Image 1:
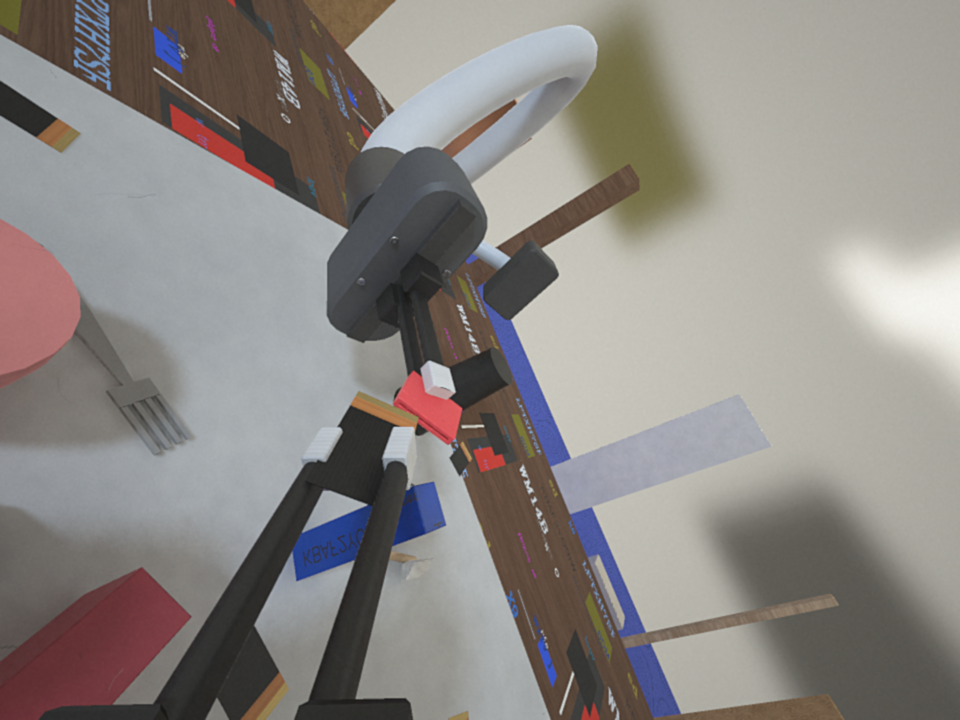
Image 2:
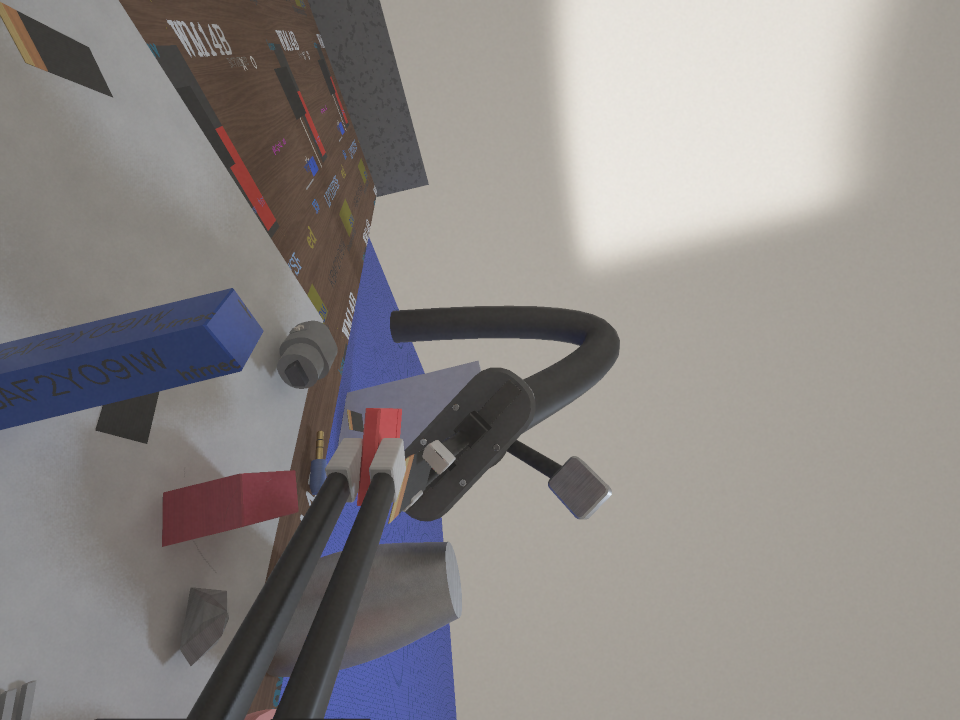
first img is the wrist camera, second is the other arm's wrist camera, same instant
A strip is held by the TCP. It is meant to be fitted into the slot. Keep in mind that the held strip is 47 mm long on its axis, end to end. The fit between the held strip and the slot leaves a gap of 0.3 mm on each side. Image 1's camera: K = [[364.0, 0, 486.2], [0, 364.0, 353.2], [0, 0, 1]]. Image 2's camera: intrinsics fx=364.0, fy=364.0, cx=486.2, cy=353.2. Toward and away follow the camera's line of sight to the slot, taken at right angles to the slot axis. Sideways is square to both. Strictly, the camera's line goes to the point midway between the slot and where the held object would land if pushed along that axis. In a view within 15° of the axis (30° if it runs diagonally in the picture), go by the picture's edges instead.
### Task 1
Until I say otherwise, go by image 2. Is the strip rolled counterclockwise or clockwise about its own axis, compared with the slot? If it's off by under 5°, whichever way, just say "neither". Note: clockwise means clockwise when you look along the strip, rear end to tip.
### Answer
counterclockwise
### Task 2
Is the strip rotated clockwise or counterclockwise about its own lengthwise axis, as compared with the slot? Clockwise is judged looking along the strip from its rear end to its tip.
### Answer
counterclockwise
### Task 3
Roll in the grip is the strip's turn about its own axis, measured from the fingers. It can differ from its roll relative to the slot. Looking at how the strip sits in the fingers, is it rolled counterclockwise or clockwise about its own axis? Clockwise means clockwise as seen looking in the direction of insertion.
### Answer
clockwise
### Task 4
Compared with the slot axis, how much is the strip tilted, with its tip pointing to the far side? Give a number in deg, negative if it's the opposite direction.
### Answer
5
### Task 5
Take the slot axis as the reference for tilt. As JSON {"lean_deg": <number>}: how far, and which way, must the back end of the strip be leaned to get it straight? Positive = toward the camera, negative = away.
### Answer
{"lean_deg": -5}
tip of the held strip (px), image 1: (388, 404)
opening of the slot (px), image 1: (424, 422)
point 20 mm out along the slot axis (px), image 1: (411, 454)
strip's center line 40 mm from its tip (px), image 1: (358, 479)
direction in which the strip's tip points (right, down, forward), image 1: [-0.02, -0.41, 0.91]
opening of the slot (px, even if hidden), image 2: (392, 448)
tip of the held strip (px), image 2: (396, 491)
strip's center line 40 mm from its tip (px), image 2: (427, 468)
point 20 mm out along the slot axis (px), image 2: (407, 443)
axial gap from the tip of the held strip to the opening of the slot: 6 mm
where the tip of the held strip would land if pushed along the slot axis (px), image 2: (391, 494)
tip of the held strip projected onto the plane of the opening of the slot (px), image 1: (393, 396)
